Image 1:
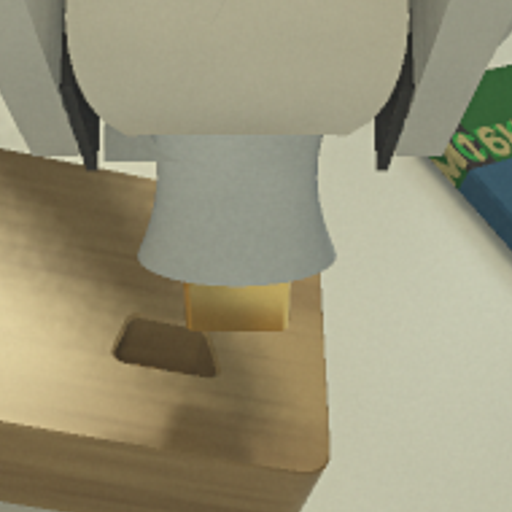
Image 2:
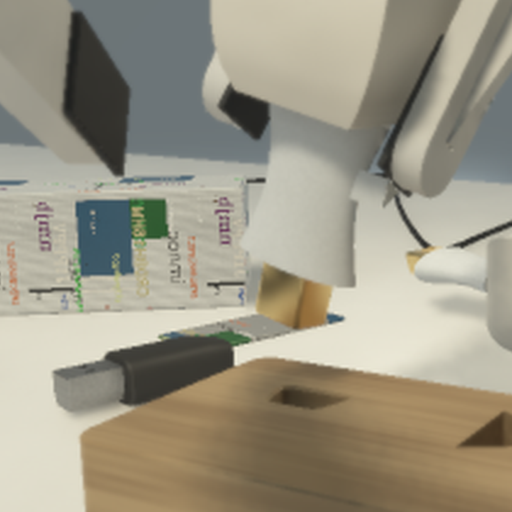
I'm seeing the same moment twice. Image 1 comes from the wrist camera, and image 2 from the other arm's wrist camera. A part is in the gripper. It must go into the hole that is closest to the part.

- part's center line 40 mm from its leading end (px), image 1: (237, 35)
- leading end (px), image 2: (285, 316)
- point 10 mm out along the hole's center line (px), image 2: (302, 337)
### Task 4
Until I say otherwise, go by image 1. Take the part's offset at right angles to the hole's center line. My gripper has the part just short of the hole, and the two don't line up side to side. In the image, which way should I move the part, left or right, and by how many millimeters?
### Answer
Left, 6 mm
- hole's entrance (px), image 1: (167, 344)
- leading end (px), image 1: (237, 311)
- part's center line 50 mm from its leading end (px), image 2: (347, 14)
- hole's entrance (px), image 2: (304, 397)
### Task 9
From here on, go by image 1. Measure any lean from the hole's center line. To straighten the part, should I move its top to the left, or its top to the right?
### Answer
Top to the right
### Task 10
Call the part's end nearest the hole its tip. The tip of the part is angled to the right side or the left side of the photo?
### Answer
It is angled to the right side.
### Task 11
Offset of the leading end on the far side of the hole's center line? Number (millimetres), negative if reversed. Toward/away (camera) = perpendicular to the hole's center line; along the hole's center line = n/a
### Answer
-2
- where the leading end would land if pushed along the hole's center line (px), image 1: (210, 373)
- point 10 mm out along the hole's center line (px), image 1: (186, 292)
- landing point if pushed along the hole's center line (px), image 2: (288, 386)
